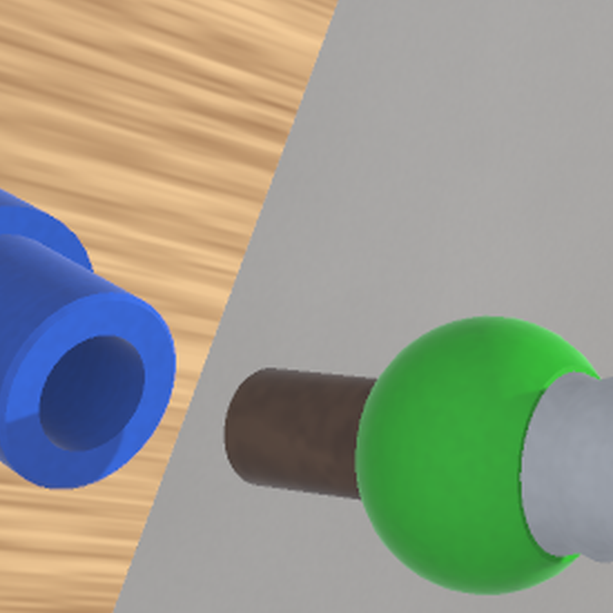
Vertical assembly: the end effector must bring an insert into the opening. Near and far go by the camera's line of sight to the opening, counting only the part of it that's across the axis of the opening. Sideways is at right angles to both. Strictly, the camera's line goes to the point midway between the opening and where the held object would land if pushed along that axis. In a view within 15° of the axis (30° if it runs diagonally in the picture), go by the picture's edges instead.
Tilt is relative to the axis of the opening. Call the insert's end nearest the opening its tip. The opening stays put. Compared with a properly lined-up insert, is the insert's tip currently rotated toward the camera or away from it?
The tip is rotated 3° toward the camera.
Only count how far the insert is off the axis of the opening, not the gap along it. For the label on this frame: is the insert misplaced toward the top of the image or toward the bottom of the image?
Top
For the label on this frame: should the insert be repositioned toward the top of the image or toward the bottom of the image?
Bottom
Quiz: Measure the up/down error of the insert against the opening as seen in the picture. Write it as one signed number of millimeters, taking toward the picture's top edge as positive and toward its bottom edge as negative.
+3.7 mm
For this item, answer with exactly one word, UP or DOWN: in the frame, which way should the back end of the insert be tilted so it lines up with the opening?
DOWN
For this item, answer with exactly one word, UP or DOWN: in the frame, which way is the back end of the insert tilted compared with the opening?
UP
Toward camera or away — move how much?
7.9 mm toward the camera.
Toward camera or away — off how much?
7.9 mm away from the camera.
